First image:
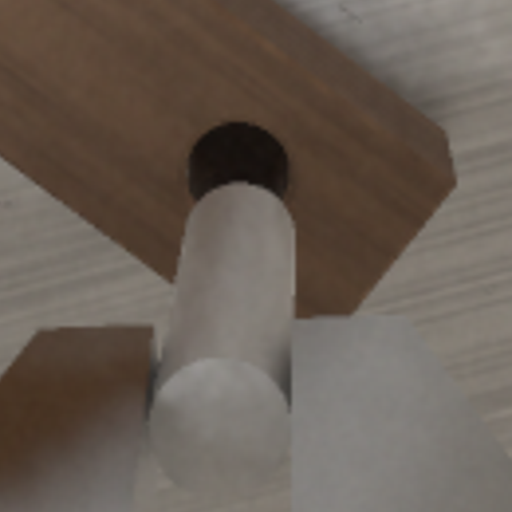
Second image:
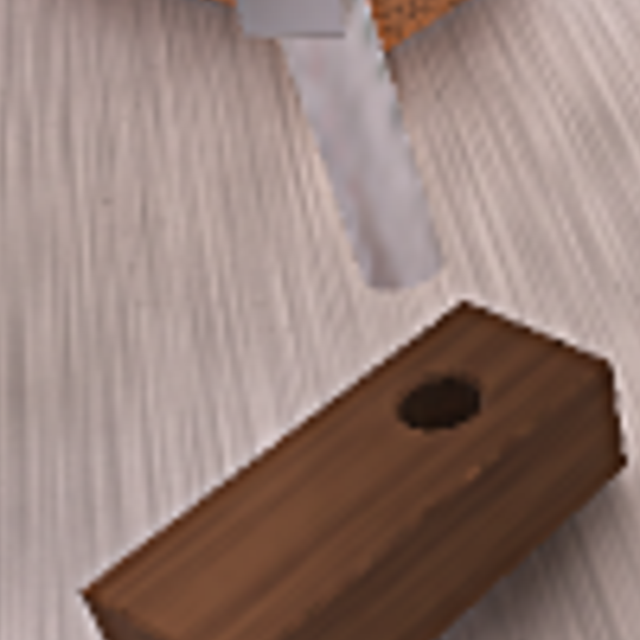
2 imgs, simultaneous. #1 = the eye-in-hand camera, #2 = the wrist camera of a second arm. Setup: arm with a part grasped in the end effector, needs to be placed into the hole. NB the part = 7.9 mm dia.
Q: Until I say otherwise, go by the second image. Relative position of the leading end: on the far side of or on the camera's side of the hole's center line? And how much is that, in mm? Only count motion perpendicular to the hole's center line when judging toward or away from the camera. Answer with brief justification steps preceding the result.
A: The second image: leading end at (403, 266), hole at (439, 399)
The first image: leading end at (239, 237), hole at (237, 175)
Let g be the gap along the axis, d the offset away from the second image's camera, and s the offset to the right in the second image
s ≈ -0.3 mm
In the second image it looks 12.7 mm out along the axis: 0.79 g + 0.61 d = 12.7
In the first image it looks 0.5 mm across the axis (right is positive): 0.95 d + 0.32 s = 0.5
Solving: g = 15.6 mm, d = 0.6 mm
Answer: far side, 0.6 mm

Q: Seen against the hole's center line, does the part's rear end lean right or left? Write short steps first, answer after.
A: Leading end at (403, 266)
20 mm back along its center line: (340, 72)
If it were straight, that would be at (355, 70)
The difference has a component of 14.9 px left
At about 11.97 px/mm, that's 14.9 / 11.97 = 1.2 mm
Its rear end leans asin(1.2 / 20) = 3° that way, so its leading end points right
Answer: left
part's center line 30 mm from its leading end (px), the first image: (224, 386)
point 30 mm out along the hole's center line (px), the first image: (225, 322)
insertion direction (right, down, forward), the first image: [-0.01, -0.11, 0.99]
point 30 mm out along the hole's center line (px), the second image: (374, 131)
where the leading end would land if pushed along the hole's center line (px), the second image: (435, 396)
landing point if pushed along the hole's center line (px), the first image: (245, 169)
